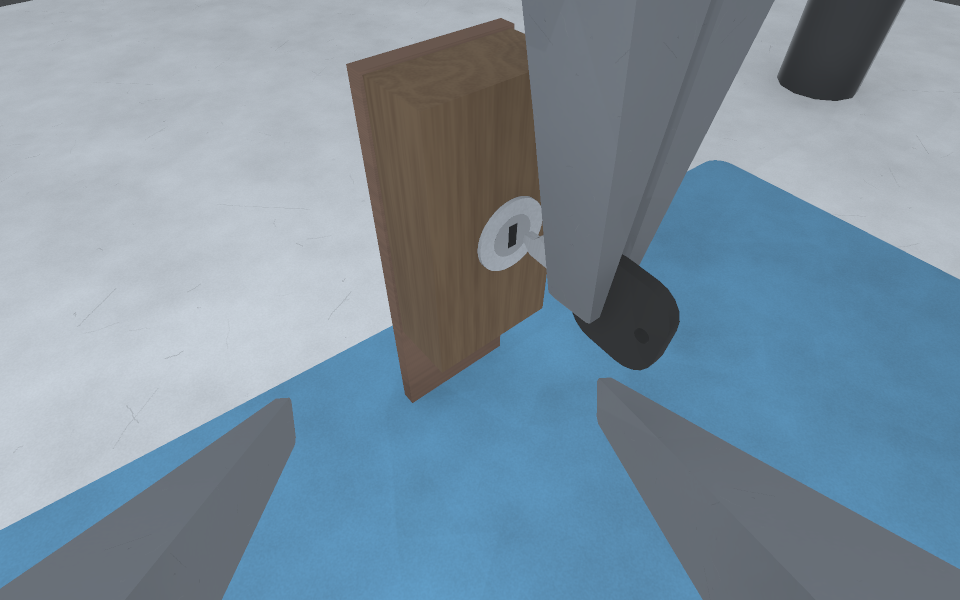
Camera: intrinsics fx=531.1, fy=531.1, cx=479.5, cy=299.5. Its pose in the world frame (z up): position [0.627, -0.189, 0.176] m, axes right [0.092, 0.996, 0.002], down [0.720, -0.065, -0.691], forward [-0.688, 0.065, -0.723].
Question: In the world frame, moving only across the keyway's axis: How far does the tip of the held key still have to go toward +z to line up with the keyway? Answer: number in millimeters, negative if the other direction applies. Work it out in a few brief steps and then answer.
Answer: Move toward the bottom of the picture ≈ 2.3 mm, along [0.42, -0.63, -0.65]
Move further from the camera ≈ 2.7 mm, along [-0.37, 0.54, -0.76]
z: 2.3 × -0.65 + 2.7 × -0.76 = -3.5 mm
So: -3.5
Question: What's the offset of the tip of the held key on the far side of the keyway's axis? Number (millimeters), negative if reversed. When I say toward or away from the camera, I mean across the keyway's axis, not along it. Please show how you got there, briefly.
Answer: Tip at (527, 235), keyway at (512, 235)
Gap along the axis ≈ 5.6 mm
Pushed straight in, it lands at (513, 225)
Its miss has a component of 5.7 px nearer to the camera
Scale that way ≈ 2.09 px/mm
Offset = 5.7 / 2.09 = 2.7 mm
So: -2.7
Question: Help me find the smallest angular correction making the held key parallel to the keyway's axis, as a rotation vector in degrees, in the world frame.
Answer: [2, -4, 0]
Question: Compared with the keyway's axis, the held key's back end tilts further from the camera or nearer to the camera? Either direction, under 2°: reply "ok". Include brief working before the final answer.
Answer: If it were straight, the held key would be seen about 57° from end-on
It's seen about 61° from end-on
Its back end leans 61 - 57 = 4° further from the camera, so its tip points nearer to the camera
So: Further
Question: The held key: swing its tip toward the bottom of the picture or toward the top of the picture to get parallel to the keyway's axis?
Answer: Down
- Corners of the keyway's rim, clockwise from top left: (508, 227), (517, 222), (515, 244), (507, 248)
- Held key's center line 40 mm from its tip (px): (648, 333)
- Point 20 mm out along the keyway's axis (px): (565, 275)
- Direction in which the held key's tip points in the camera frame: [-0.64, -0.61, 0.47]
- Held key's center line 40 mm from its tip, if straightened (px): (651, 325)
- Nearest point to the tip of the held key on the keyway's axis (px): (526, 246)
